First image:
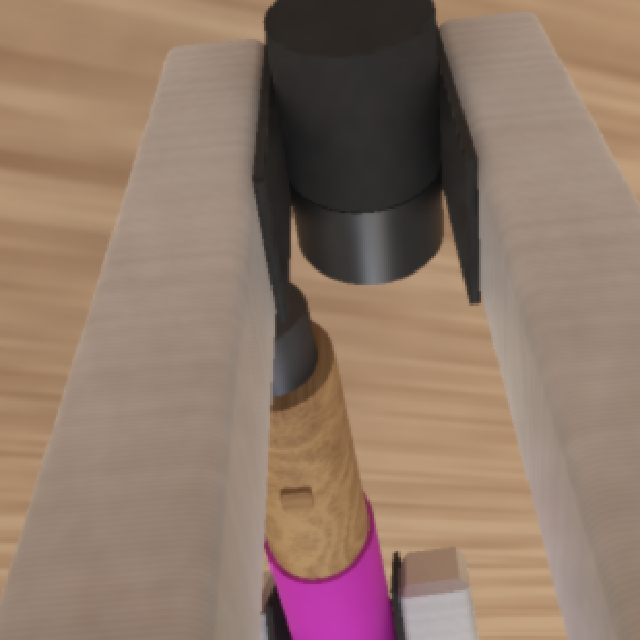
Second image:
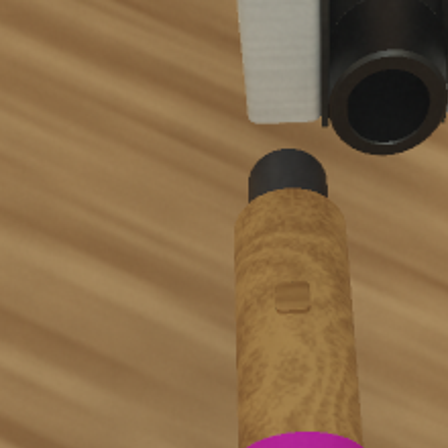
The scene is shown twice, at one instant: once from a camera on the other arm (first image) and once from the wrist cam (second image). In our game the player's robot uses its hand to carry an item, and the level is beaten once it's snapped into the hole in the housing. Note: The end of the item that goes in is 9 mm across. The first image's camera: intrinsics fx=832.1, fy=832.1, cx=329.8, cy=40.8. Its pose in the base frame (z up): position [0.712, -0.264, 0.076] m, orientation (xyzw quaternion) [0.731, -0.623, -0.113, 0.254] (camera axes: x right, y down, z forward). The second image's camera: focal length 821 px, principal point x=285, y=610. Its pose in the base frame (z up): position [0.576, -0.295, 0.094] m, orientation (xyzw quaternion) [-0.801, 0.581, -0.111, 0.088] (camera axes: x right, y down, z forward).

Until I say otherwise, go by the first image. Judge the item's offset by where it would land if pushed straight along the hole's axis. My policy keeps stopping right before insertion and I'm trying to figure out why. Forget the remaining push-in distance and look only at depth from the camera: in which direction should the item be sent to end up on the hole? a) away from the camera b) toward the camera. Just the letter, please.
b
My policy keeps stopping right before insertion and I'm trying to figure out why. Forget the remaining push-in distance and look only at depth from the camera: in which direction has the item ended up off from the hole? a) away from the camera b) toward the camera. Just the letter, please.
a
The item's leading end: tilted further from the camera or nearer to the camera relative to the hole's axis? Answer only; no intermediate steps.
further
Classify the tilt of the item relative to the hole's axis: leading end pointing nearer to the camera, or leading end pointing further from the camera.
further
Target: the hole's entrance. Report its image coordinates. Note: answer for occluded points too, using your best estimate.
x=370, y=232
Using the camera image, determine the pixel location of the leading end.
x=262, y=308
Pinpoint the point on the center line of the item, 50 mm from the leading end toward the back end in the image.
x=333, y=583
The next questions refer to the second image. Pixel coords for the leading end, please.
x=287, y=180
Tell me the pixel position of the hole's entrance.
x=387, y=108
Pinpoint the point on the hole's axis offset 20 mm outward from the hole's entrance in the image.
x=393, y=249
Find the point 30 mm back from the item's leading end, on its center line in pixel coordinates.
x=298, y=406
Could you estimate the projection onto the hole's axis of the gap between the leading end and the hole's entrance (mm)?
9.4 mm
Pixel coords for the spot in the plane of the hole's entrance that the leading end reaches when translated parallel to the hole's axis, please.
x=287, y=117
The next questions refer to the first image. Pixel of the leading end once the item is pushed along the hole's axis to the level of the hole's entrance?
x=248, y=239
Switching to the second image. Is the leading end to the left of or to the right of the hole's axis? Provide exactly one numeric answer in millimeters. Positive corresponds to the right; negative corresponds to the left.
-11.7
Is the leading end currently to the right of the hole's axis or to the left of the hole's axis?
left
